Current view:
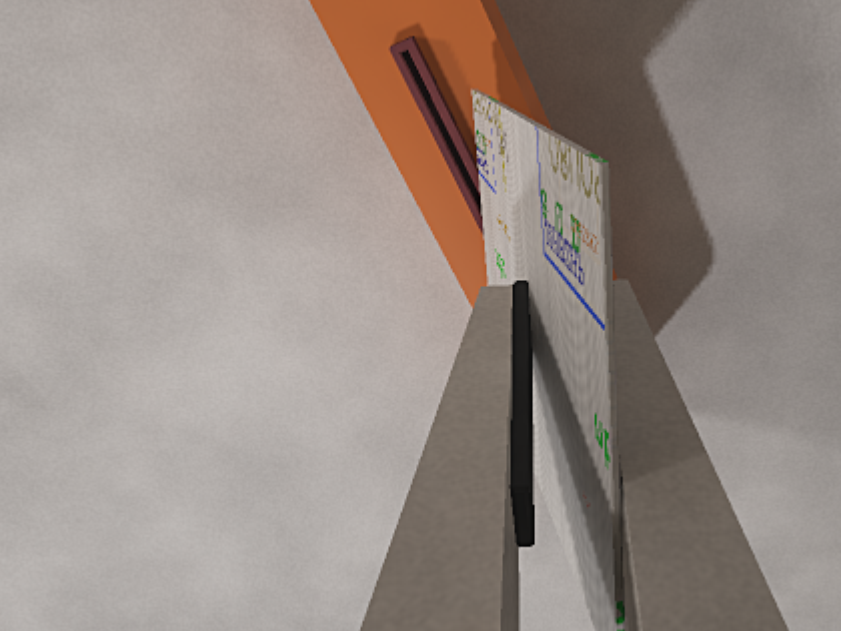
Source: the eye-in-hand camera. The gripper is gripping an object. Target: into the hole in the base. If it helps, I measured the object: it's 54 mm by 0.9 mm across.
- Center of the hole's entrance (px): (471, 186)
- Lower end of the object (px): (486, 237)
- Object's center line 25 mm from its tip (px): (507, 274)
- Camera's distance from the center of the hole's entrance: 16.3 cm
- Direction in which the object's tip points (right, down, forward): [-0.27, -0.29, 0.92]
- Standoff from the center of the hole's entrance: 8.1 mm
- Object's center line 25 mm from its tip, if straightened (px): (479, 289)
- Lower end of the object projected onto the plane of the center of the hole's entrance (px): (488, 223)

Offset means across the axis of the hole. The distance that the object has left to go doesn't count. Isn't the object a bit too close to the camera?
No

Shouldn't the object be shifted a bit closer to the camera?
Yes

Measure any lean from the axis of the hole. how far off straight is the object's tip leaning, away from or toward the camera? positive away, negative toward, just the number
+7°

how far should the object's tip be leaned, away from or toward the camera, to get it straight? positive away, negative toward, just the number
-7°

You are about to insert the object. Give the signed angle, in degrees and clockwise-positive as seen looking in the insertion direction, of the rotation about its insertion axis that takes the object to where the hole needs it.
-21°

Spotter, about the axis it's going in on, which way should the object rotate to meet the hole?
Counterclockwise

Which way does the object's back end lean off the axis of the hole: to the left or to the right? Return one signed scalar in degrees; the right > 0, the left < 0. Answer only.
9

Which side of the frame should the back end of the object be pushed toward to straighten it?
Left
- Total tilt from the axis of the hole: 12 degrees
